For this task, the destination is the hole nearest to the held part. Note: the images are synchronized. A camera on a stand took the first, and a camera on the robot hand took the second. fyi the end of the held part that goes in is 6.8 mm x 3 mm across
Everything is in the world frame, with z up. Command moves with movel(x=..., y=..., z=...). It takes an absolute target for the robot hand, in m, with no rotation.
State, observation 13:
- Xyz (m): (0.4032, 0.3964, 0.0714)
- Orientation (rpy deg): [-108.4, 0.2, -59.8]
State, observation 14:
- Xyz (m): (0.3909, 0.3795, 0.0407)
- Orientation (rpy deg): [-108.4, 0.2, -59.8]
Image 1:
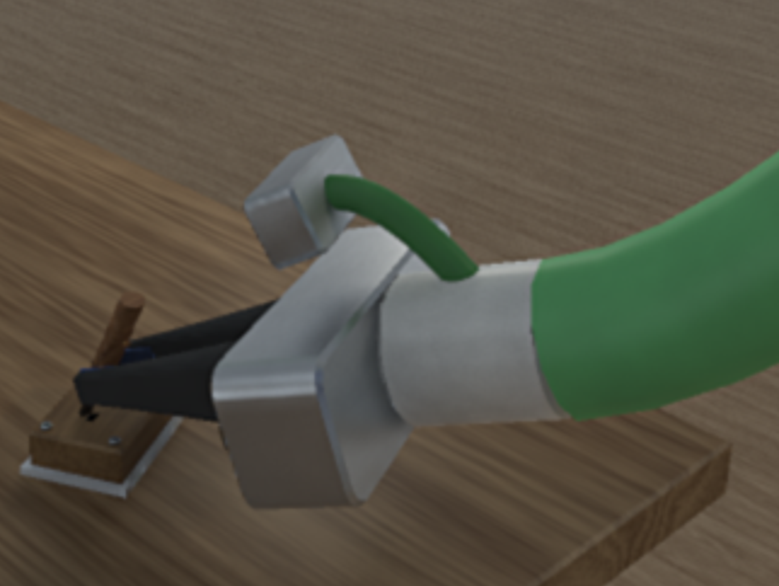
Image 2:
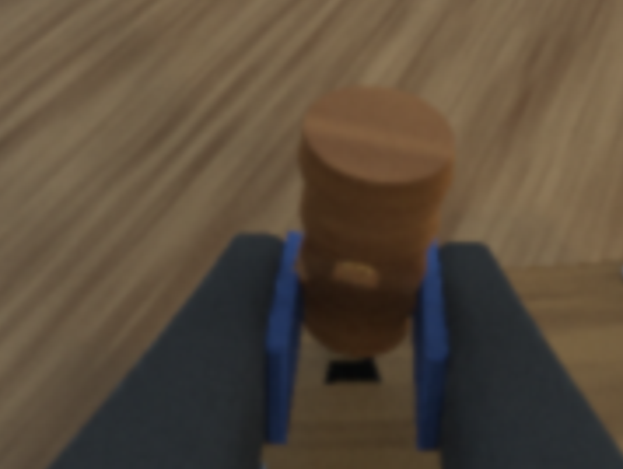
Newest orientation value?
[-108.4, 0.2, -59.8]

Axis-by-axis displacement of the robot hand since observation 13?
(-0.0123, -0.0169, -0.0307)

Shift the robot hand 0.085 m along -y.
movel(x=0.3909, y=0.2945, z=0.0407)
